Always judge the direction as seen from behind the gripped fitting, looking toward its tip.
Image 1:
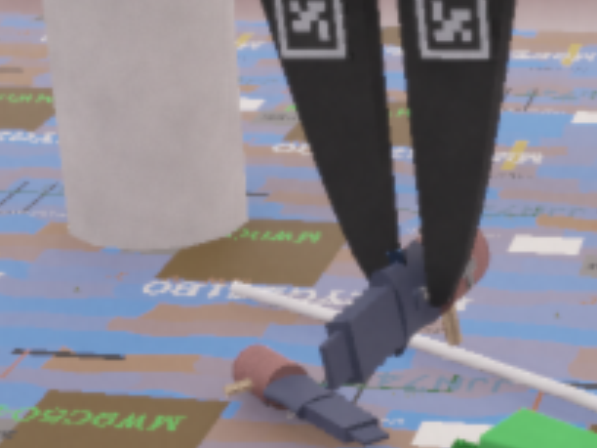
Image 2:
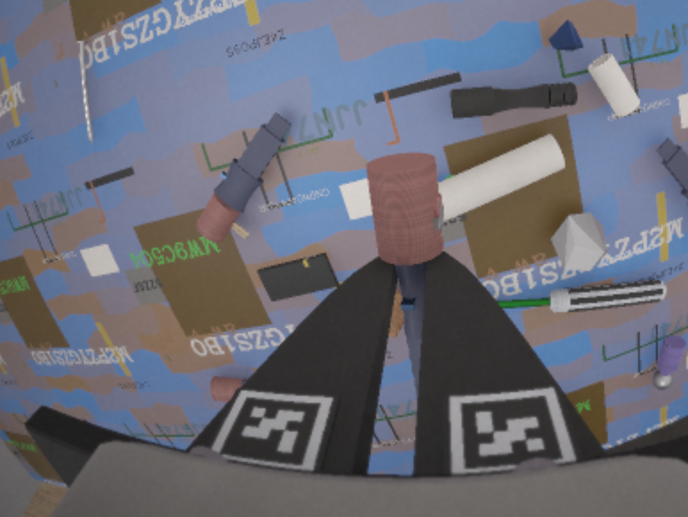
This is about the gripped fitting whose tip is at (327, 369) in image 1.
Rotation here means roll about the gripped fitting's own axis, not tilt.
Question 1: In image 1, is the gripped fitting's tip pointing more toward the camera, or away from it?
Toward

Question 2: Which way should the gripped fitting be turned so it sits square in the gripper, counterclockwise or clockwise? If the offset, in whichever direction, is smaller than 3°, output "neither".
Counterclockwise
